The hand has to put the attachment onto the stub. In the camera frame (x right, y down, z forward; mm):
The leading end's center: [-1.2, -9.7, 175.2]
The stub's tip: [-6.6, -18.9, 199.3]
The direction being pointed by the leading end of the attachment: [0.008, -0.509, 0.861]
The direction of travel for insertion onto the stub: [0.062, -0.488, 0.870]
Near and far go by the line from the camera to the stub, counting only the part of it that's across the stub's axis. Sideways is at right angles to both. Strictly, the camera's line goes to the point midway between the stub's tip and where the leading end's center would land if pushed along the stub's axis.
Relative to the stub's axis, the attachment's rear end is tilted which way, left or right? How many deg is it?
3° right
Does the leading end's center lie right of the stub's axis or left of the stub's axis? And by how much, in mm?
6 mm right
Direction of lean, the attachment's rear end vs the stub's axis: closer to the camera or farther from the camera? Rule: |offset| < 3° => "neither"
neither
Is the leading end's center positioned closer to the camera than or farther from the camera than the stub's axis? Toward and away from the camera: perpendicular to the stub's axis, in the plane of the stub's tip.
Closer
